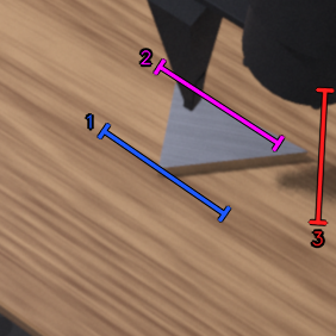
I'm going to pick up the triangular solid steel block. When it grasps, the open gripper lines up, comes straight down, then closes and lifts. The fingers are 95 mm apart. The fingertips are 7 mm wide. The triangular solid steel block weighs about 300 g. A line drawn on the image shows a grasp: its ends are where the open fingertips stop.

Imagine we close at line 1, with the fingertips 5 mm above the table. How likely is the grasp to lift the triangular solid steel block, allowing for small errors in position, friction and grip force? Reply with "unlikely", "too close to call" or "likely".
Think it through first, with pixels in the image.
Open fingertips: [103, 131] and [224, 214]
Way in: clear.
The fingers overlap it by 9 mm from their tips.
They meet a corner or a slope.
That's too steep for friction to hold.
Answer: unlikely
